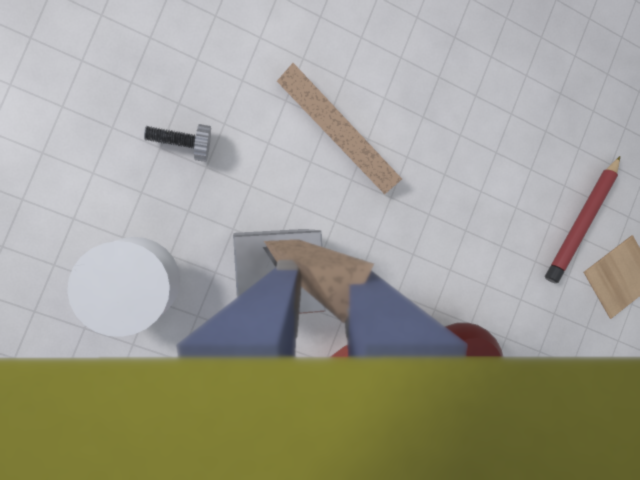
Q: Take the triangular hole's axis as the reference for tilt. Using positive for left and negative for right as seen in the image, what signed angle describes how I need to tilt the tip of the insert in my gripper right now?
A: -3°

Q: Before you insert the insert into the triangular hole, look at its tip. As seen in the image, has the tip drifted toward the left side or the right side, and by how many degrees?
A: The left side, 3 degrees

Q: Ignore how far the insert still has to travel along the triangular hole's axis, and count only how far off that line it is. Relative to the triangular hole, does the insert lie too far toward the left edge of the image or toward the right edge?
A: It lies too far toward the left edge.

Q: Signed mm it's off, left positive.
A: 2.3 mm

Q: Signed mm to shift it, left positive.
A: -2.3 mm

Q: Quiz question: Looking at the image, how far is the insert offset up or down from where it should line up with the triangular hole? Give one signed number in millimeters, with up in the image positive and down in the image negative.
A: +4.4 mm

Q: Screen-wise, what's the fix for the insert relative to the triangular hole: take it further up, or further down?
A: Take it further down on the screen.

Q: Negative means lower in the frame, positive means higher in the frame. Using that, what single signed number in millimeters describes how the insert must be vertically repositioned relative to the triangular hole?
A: -4.4 mm
